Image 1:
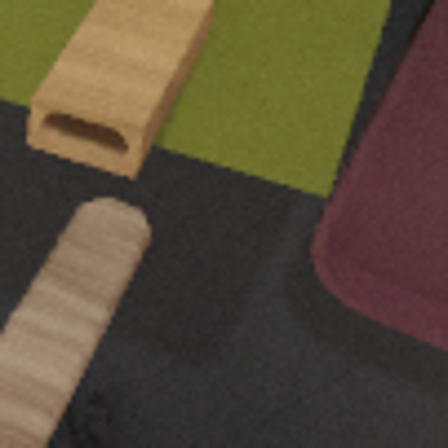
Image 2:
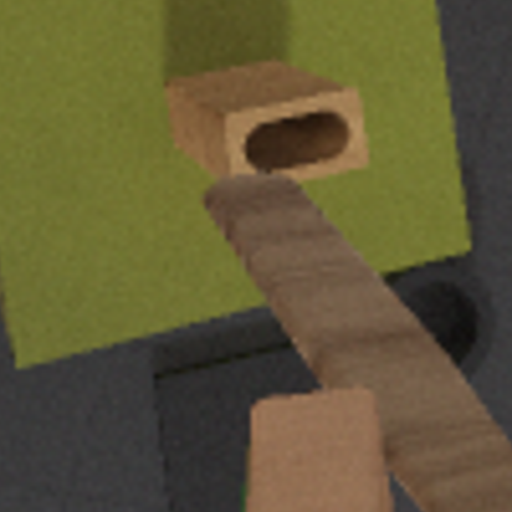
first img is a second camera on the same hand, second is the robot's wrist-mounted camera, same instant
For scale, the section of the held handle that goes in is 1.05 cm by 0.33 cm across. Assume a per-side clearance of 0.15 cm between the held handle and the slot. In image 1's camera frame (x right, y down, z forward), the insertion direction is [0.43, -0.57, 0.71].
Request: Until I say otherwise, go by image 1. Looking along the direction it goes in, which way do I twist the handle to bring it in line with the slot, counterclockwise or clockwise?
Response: Twist it 5.3° counterclockwise.
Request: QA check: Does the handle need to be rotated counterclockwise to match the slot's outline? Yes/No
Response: Yes
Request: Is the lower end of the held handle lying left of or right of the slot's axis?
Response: Right
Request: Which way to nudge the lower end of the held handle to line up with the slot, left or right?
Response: Left
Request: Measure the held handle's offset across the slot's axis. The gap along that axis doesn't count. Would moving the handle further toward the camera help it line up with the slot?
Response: No
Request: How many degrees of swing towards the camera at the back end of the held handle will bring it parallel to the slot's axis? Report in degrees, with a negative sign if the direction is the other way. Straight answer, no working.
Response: -8.1
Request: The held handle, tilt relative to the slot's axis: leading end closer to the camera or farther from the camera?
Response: Farther
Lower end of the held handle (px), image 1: (122, 209)
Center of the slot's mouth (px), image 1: (83, 136)
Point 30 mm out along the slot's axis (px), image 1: (6, 266)
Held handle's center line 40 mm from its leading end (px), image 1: (21, 388)
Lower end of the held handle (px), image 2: (242, 183)
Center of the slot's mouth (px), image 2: (297, 141)
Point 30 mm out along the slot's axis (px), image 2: (373, 181)
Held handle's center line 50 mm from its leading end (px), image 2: (387, 373)
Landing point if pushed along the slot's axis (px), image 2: (217, 164)
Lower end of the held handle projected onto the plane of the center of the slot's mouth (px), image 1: (151, 153)
